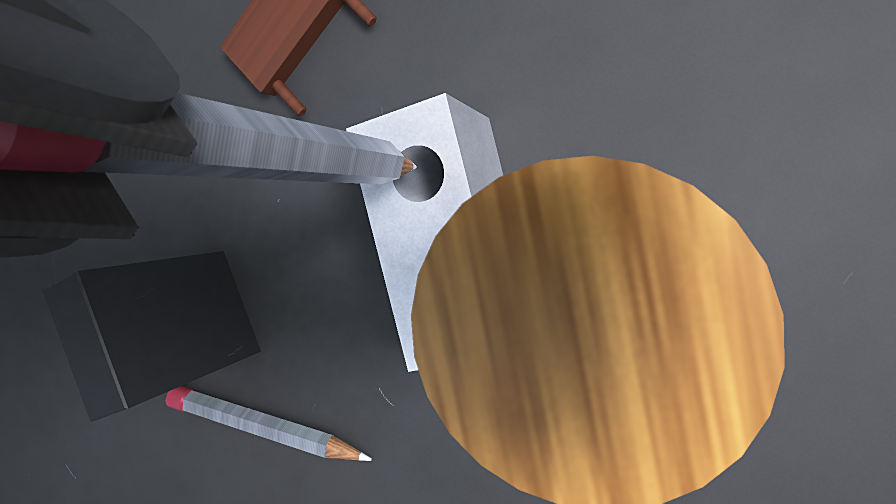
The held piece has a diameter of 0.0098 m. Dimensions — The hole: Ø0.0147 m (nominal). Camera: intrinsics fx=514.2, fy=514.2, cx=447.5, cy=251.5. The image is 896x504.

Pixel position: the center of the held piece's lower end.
(414, 166)
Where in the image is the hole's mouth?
(417, 173)
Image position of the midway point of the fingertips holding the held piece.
(120, 124)
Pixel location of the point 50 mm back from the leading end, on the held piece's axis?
(299, 151)
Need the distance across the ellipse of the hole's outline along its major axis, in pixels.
57 px
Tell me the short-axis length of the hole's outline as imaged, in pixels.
52 px
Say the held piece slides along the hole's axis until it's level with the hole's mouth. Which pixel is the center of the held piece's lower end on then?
(417, 167)
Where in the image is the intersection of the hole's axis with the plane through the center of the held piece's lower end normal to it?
(415, 173)
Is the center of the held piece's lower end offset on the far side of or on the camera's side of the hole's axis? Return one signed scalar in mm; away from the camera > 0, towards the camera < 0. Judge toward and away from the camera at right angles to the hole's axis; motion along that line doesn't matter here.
0.3
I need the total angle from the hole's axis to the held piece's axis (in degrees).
0.1 degrees
